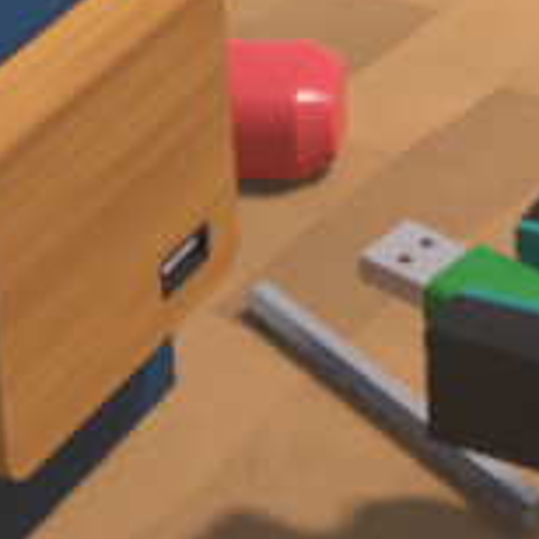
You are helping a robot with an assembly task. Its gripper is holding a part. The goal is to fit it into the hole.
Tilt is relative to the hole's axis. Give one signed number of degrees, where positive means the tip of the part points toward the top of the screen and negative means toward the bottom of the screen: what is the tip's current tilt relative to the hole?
11.2
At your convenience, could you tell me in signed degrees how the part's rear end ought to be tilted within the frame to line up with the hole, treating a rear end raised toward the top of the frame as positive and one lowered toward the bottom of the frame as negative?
+11.2°
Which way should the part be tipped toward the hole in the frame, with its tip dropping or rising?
dropping
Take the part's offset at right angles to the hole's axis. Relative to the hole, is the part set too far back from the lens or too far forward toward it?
Too far forward toward the lens, 3.7 mm.
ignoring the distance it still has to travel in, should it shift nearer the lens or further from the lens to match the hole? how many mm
further from the lens, 3.7 mm
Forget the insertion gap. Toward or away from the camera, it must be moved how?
Away from the camera
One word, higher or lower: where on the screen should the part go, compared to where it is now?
lower
